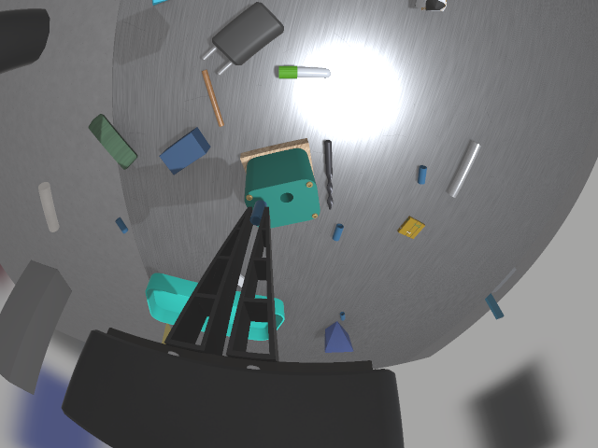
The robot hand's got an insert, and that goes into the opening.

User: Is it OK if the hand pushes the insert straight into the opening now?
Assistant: Not yet. Tilt the insert's tail end 9° right and 11° to the far side, pivoting on its tip. Shift the insert 20.7 mm right and 0.8 mm to the near side. Then slide it straight in.
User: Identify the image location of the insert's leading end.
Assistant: (261, 205)
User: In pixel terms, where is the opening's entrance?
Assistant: (286, 197)
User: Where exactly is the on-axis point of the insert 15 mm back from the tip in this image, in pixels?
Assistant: (257, 216)
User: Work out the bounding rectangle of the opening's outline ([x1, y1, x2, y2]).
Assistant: [280, 192, 293, 202]
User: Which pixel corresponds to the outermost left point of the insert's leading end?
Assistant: (255, 205)
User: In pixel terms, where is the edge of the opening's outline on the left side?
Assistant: (280, 198)
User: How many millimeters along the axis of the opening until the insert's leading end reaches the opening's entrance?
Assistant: 5.4 mm
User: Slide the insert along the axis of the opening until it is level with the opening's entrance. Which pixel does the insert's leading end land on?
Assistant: (260, 200)
